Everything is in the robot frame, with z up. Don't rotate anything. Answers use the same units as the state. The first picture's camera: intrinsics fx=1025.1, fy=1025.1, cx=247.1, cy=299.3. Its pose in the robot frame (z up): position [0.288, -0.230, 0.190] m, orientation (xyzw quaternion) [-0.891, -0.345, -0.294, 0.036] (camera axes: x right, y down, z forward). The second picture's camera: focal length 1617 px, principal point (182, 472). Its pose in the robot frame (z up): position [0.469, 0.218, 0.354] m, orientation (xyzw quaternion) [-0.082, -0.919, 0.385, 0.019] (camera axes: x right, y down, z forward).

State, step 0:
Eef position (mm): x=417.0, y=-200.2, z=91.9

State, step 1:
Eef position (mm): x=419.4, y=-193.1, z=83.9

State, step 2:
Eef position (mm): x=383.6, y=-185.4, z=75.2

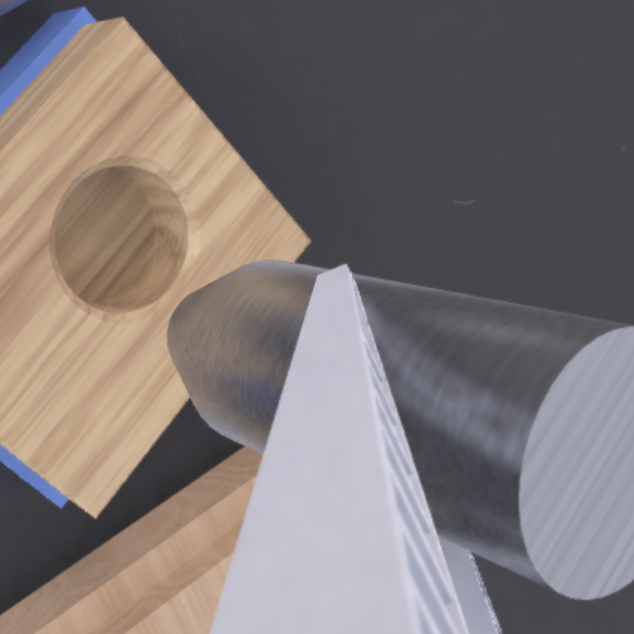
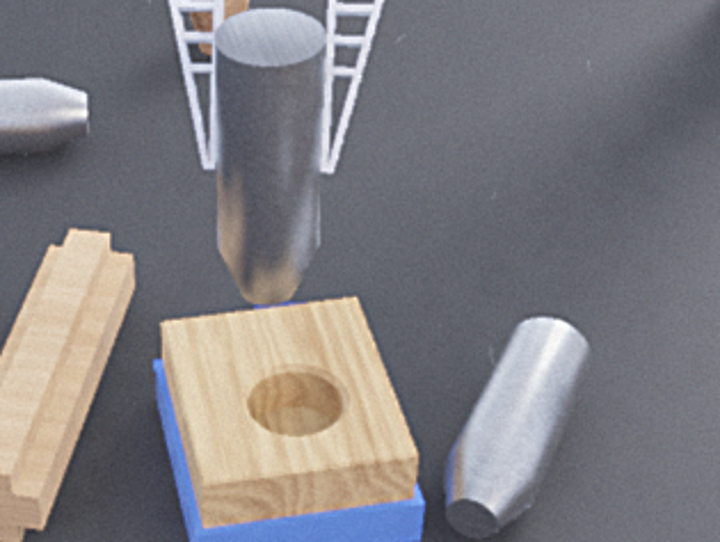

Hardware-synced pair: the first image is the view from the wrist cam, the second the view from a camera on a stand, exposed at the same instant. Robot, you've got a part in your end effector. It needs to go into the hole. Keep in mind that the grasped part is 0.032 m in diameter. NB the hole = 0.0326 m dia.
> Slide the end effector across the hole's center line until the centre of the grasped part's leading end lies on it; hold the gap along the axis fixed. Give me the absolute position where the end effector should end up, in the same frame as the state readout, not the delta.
x=376.1, y=-173.4, z=75.2
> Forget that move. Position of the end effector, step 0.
x=417.0, y=-200.2, z=91.9
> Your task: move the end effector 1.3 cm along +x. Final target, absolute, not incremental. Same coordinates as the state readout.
x=396.6, y=-185.4, z=75.2
